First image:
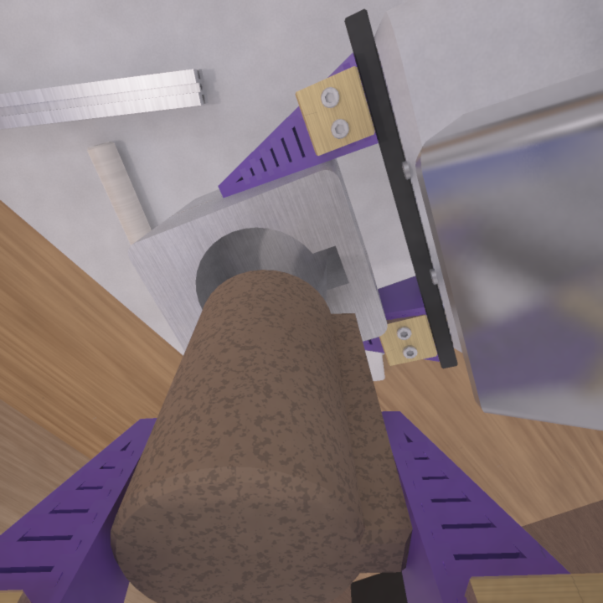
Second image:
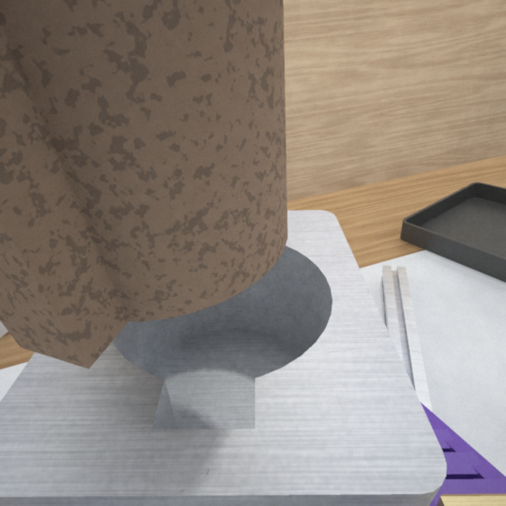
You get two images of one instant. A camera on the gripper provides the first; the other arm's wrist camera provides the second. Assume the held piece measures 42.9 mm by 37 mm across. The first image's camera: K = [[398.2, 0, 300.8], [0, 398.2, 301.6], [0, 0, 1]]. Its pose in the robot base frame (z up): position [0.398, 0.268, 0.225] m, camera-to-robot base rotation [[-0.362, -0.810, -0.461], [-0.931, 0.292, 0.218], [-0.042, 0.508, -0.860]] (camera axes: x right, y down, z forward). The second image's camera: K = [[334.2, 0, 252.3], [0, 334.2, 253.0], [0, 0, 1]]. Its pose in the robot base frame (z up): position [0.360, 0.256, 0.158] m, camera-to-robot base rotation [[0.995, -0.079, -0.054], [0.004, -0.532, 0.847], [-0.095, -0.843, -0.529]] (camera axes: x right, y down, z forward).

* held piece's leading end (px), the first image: (267, 328)
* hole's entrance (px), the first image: (260, 291)
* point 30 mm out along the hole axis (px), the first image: (242, 346)
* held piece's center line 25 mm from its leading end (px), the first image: (260, 386)
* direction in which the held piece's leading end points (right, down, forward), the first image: [-0.01, -0.47, 0.88]
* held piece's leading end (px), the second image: (173, 241)
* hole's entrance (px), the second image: (221, 290)
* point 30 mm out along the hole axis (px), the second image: (204, 114)
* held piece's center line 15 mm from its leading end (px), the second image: (150, 150)
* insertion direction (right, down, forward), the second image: [0.02, 0.84, 0.54]
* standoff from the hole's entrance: 10.9 mm
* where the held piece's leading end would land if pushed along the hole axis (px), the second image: (183, 293)
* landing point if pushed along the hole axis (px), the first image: (272, 310)
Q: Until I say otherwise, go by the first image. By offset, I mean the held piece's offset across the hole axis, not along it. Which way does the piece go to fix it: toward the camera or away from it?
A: Toward the camera, 4.9 mm.
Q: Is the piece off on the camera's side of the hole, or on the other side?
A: the other side
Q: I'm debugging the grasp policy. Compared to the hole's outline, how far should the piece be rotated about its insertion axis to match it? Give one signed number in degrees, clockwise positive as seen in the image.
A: -20°
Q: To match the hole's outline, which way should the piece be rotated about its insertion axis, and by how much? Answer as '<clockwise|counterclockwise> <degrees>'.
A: counterclockwise 20
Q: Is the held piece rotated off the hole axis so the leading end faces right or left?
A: left
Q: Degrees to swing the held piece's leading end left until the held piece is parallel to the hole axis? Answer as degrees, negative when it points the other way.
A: -4
